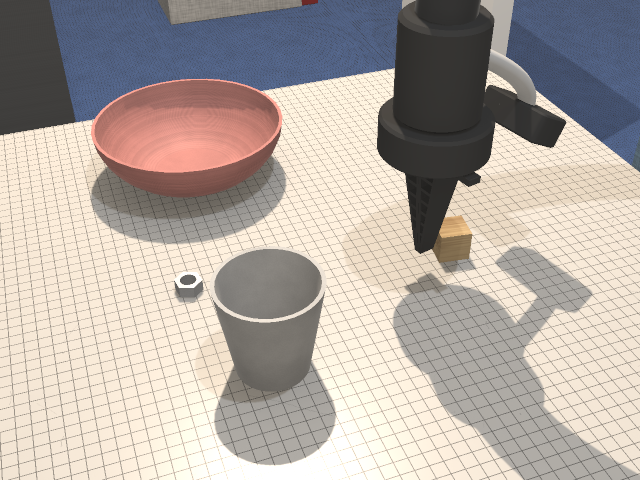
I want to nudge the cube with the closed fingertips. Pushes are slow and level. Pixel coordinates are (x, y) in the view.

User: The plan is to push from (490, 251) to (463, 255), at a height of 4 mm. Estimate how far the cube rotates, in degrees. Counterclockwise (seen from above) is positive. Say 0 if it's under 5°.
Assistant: -33
